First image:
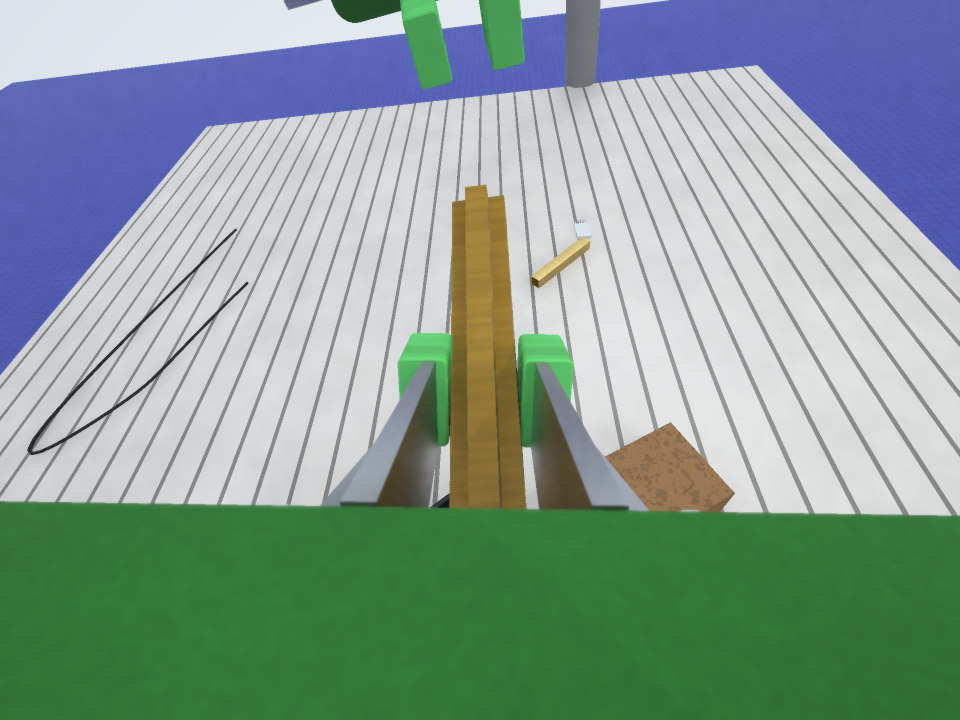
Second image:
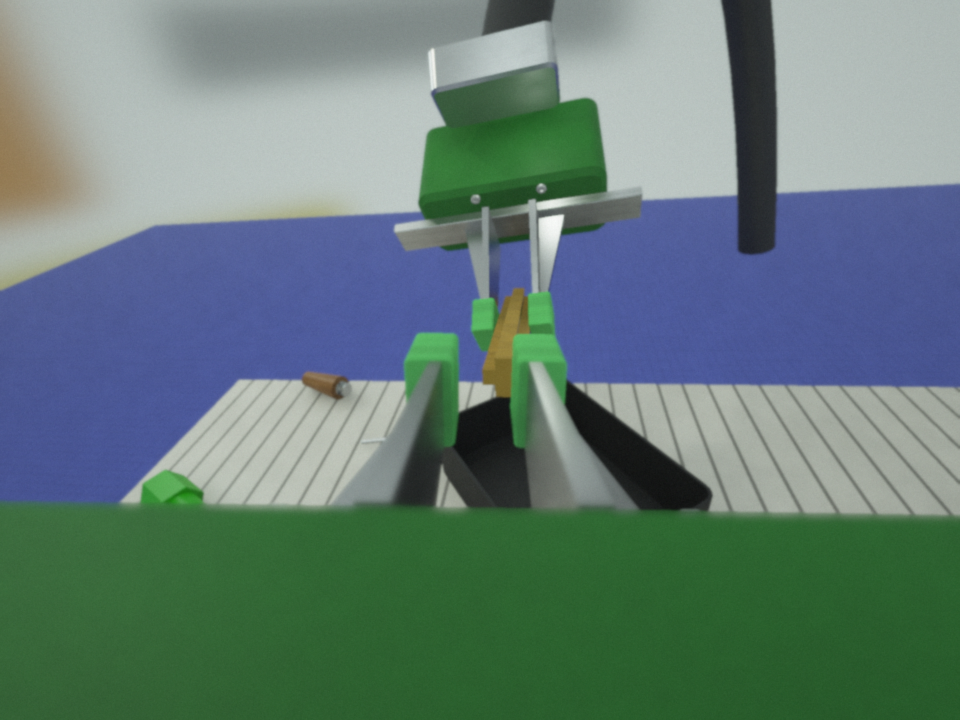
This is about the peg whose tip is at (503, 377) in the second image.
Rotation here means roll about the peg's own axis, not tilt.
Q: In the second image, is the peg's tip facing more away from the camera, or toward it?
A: Toward
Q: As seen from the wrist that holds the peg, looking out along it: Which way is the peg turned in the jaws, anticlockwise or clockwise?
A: Anticlockwise
